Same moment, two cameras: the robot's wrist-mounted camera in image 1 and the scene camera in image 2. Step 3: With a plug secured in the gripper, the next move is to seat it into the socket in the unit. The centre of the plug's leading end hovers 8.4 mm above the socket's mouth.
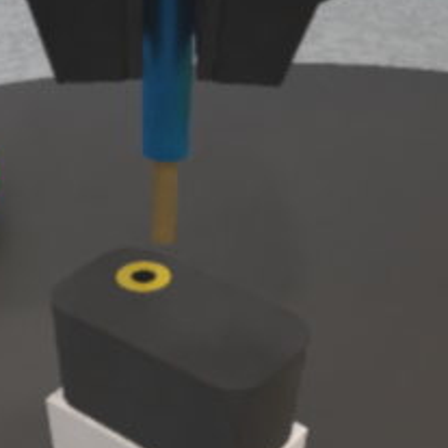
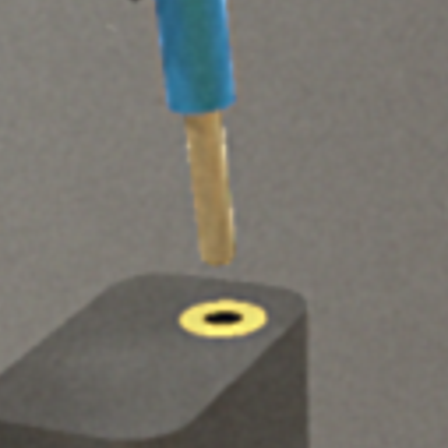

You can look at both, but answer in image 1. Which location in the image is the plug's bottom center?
(163, 240)
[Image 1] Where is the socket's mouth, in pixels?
(143, 276)
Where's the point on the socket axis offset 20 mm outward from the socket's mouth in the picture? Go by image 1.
(141, 179)
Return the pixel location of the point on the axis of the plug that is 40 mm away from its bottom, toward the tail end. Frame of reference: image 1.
(168, 25)
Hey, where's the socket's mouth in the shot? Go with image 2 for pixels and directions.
(223, 318)
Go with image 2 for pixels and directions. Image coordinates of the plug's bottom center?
(219, 260)
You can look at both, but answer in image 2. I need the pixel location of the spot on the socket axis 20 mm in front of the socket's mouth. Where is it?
(215, 146)
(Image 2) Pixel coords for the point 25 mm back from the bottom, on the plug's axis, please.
(194, 37)
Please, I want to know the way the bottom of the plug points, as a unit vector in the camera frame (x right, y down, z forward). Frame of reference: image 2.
[0.09, 0.82, 0.56]
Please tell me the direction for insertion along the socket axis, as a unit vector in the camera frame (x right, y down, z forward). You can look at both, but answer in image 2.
[0.03, 0.85, 0.53]
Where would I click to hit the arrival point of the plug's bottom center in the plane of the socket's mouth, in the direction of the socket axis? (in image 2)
(222, 331)
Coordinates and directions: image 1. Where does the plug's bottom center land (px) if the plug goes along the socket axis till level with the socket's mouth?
(163, 279)
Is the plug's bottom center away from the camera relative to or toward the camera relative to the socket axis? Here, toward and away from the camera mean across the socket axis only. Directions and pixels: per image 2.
toward
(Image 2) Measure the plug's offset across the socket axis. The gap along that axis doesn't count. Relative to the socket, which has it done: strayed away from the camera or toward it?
toward
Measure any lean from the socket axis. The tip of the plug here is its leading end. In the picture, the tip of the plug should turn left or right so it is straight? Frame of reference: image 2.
left
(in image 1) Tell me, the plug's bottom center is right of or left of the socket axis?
right
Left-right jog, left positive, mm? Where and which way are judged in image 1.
3.6 mm
